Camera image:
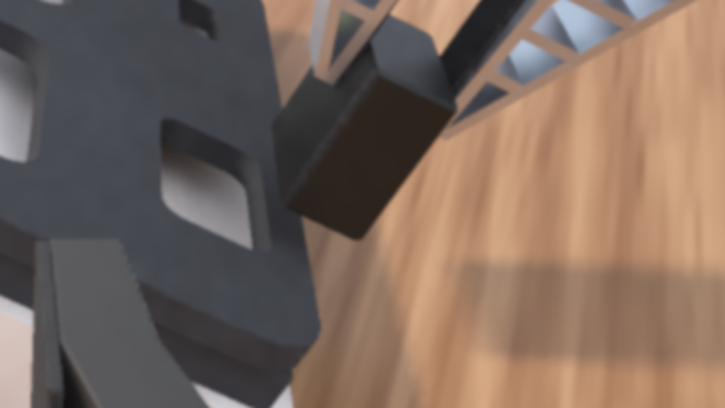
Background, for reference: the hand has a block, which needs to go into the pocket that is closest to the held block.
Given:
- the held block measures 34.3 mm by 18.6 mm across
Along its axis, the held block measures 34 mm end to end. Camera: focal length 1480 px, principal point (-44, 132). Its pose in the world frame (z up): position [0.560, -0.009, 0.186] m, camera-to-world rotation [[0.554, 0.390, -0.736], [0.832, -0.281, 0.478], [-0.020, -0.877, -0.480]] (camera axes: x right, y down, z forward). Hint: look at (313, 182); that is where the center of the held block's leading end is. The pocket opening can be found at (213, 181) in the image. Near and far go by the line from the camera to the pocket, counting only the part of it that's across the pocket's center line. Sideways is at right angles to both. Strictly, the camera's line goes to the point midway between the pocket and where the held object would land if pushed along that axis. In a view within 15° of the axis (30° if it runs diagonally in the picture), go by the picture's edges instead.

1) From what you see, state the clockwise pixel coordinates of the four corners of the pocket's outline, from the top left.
(160, 112), (259, 158), (273, 259), (162, 208)

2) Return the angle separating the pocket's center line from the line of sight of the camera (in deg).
65 degrees

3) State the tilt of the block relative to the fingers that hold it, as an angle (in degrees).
0 degrees

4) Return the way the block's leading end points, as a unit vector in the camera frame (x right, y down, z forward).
[-0.42, 0.77, 0.48]

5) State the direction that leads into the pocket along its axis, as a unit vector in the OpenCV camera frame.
[-0.42, 0.77, 0.48]

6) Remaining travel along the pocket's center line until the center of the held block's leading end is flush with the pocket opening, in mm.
11.6 mm

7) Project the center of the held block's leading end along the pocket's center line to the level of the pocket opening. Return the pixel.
(283, 225)

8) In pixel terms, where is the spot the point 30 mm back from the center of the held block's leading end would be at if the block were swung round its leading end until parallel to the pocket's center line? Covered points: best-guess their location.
(394, 66)

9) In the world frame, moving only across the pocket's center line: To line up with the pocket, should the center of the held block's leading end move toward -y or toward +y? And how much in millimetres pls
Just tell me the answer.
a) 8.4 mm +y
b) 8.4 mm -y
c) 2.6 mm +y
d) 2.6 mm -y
b

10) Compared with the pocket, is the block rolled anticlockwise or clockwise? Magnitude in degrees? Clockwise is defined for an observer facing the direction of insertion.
clockwise, 1 degree

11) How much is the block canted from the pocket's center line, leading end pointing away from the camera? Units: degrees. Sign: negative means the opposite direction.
0

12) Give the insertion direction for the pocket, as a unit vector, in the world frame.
[-0.28, -0.34, -0.90]

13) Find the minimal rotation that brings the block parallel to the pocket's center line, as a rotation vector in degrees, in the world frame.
[0, 0, 0]

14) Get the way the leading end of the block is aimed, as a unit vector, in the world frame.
[-0.28, -0.34, -0.90]

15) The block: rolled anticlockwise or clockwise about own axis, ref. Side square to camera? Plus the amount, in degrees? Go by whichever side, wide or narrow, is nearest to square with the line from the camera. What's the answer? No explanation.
anticlockwise, 20 degrees
